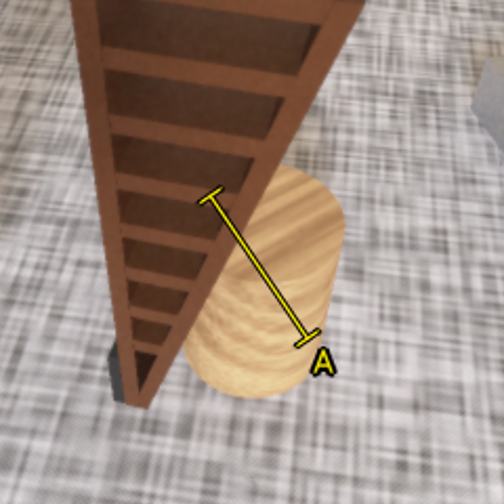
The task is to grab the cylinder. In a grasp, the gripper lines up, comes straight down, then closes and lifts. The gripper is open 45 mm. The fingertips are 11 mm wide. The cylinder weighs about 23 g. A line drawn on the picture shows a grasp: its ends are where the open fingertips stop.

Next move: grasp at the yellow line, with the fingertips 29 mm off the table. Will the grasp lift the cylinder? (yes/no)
yes
